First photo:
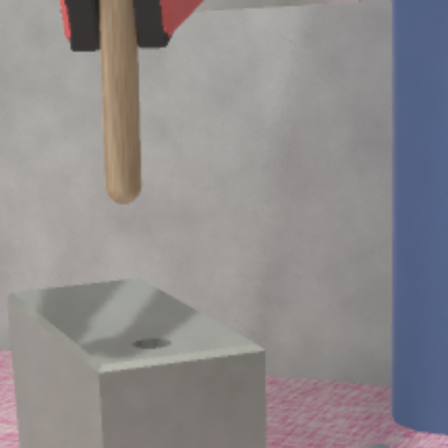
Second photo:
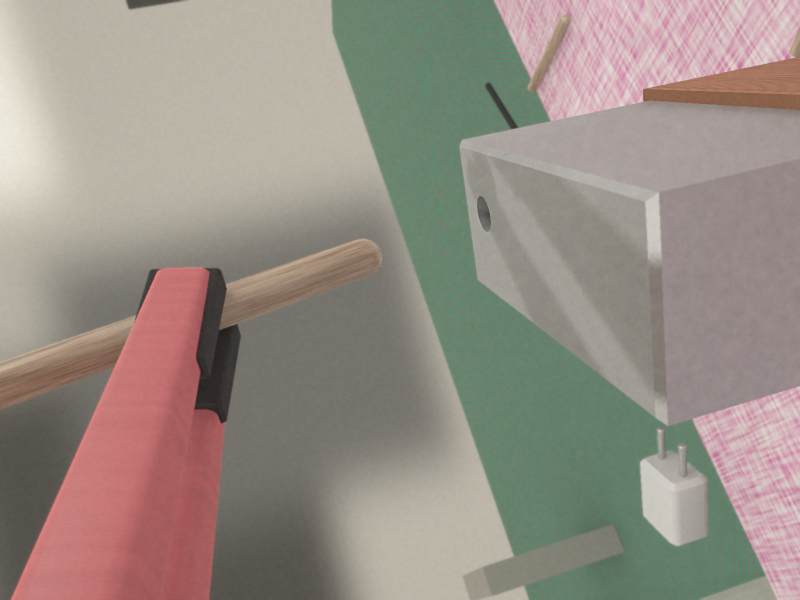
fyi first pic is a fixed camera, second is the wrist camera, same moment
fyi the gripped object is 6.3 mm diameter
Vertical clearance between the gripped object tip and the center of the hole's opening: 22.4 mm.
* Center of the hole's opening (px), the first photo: [151, 343]

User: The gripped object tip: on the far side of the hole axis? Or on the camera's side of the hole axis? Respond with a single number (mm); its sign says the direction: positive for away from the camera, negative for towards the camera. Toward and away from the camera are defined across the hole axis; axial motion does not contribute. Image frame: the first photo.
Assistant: 9.8

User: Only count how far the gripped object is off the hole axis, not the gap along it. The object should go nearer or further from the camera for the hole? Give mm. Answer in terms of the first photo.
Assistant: Nearer, 9.8 mm.
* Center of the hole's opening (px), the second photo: [483, 214]
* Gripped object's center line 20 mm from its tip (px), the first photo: [120, 83]
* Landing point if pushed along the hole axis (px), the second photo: [504, 222]

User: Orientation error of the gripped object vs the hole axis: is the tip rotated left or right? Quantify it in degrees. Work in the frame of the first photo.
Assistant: 1 degree left
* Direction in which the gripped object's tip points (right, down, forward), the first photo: [0.03, 0.98, 0.20]
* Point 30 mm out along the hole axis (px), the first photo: [143, 165]
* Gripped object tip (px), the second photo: [379, 252]

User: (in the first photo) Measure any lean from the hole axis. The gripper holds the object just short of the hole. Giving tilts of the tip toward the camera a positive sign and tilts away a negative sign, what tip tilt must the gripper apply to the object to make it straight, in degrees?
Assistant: -9°
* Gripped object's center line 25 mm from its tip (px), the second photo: [234, 303]
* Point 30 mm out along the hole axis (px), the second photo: [326, 250]

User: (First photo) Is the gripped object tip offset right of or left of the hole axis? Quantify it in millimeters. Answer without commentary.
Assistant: 3.6 mm left

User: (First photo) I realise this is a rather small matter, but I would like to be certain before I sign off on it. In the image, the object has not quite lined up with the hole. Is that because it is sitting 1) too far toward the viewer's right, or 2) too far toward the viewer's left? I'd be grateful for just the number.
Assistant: 2
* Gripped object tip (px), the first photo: [123, 204]
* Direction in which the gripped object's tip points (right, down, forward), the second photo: [0.90, -0.34, 0.28]
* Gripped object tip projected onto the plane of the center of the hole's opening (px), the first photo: [130, 331]

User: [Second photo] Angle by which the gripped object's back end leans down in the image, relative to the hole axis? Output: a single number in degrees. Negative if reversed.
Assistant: 6

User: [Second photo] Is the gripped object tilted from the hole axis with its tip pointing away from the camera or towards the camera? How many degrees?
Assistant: 7 degrees away

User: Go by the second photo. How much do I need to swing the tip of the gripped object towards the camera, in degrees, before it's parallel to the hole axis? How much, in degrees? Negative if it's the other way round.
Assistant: 7

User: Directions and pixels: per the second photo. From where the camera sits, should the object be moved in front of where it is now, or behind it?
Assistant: behind

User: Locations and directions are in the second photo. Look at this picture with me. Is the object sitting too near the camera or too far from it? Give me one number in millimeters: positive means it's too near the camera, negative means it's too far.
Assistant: +10.2 mm
